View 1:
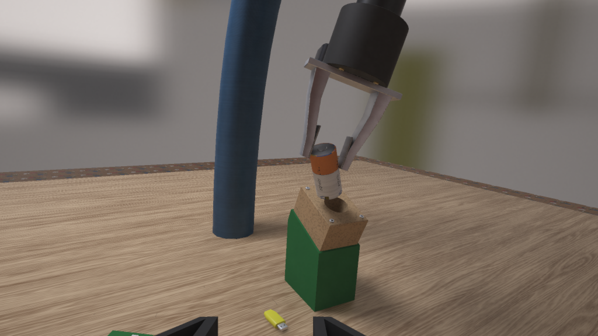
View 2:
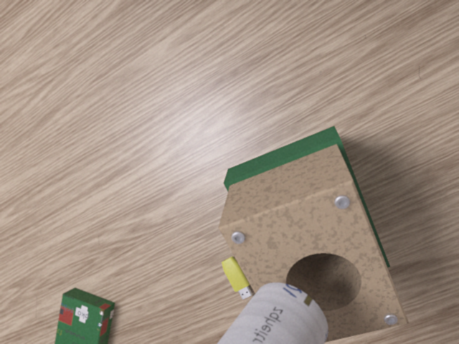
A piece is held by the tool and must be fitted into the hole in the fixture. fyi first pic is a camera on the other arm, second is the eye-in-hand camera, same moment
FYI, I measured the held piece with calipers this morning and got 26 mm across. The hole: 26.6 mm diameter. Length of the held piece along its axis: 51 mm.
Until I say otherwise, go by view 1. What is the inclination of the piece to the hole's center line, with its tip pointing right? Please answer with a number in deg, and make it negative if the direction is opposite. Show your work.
Tip at (329, 192)
50 mm back along its center line: (322, 149)
If it were straight, that would be at (344, 149)
The difference has a component of 21.2 px left
At about 1.07 px/mm, that's 21.2 / 1.07 = 19.8 mm
Its rear end leans asin(19.8 / 50) = 23° that way, so its tip points right
Answer: +23
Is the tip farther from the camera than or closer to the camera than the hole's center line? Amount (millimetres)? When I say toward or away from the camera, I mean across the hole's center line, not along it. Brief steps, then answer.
View 1: tip at (329, 192), hole at (336, 204)
View 2: tip at (289, 316), hole at (323, 283)
Let g be the gap along the axis, d the offset away from view 1's camera, and s the offset to the right in view 1
s ≈ -11.1 mm
In view 1 it looks 8.9 mm out along the axis: 0.83 g + 0.56 d + 0.01 s = 8.9
In view 2 it looks 9.2 mm out along the axis: 0.66 g - 0.65 d + 0.38 s = 9.2
Solving: g = 14.7 mm, d = -5.7 mm
Answer: 5.7 mm closer
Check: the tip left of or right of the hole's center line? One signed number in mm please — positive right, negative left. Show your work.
Tip at (329, 192), hole at (336, 204)
Gap along the axis ≈ 14.7 mm
Pushed straight in, it lands at (325, 203)
Its miss has a component of 10.7 px left
Scale that way ≈ 0.97 px/mm
Offset = 10.7 / 0.97 = 11.0 mm
Answer: -11.0
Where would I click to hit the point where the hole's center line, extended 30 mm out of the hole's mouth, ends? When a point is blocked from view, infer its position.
(345, 181)
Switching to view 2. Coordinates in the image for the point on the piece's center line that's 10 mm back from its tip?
(276, 337)
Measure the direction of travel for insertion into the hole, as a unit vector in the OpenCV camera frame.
[0.12, -0.40, 0.91]
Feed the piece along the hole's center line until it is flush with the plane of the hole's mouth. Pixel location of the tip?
(288, 285)
